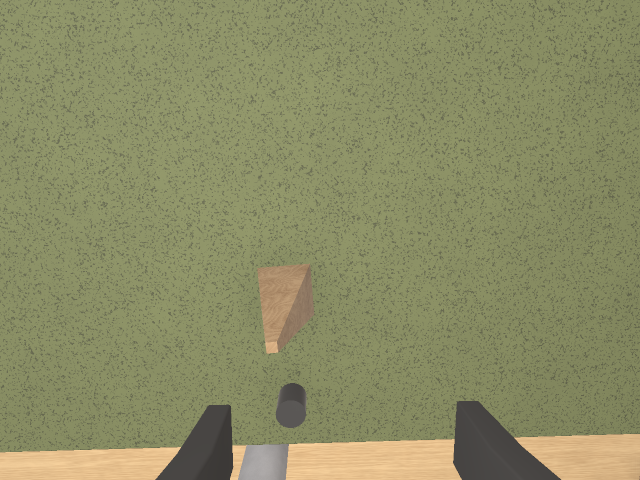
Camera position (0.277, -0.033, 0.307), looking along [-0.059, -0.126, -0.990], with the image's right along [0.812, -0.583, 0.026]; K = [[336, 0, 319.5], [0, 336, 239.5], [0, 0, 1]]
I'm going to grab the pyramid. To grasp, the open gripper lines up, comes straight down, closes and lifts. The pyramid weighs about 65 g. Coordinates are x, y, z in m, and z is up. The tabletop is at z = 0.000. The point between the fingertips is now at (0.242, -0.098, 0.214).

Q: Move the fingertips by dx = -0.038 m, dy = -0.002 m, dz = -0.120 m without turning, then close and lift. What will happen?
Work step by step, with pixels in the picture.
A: Open fingertips: (230, 340) and (332, 339)
Their height above the table: 0.094 m
Way in: clear.
The fingers overlap it by 0.023 m from their tips.
Width at the pads: 0.015 m
Once gripped, the pads press on it about 10° from head-on.
Weight: about 65 g
Center of mass: (283, 302), 0.001 m horizontally from the middle of where it's gripped
The pads can hold that.
Answer: It's held firmly, and lifts cleanly.
